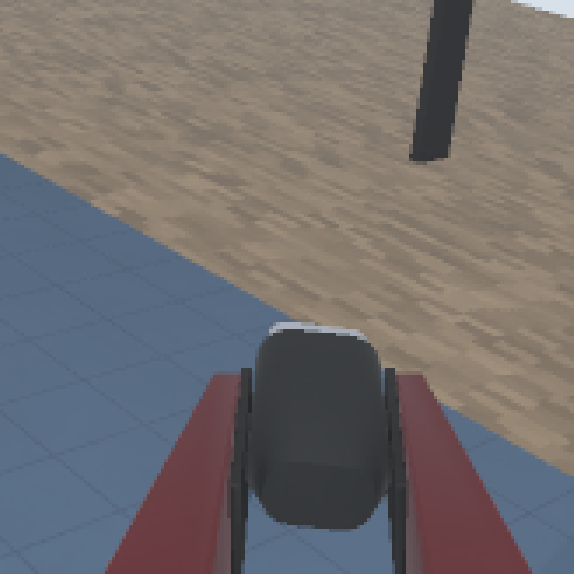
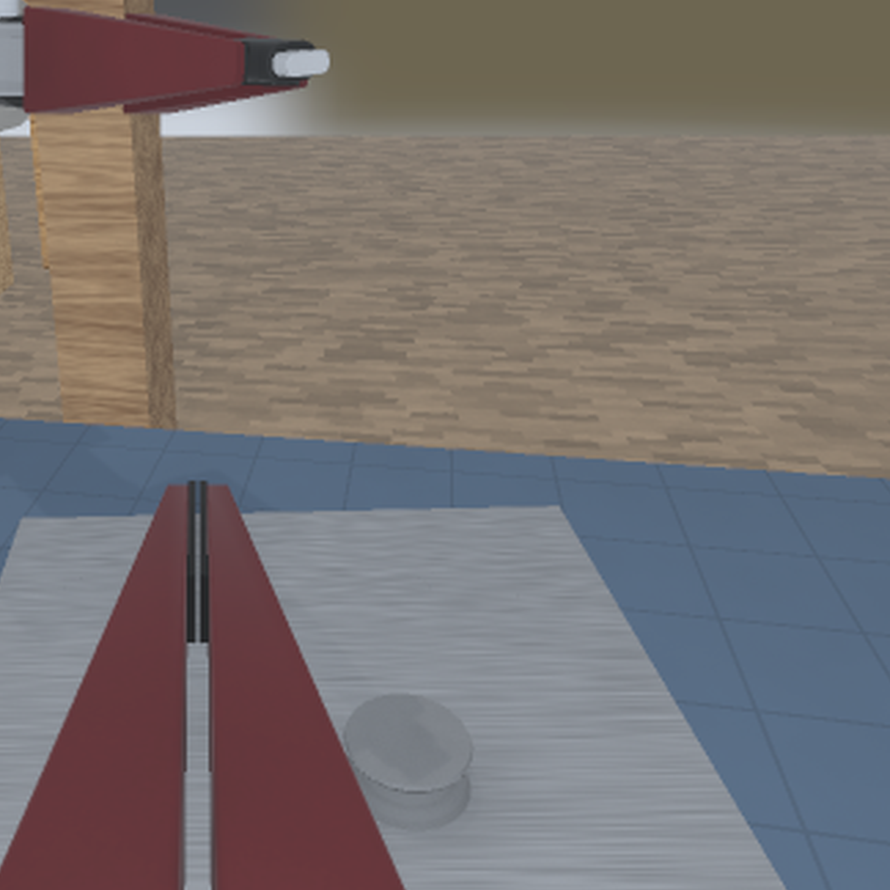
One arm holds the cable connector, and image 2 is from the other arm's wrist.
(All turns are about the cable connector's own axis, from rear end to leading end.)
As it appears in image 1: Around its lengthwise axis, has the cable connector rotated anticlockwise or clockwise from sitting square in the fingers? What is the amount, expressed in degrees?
7.4° clockwise
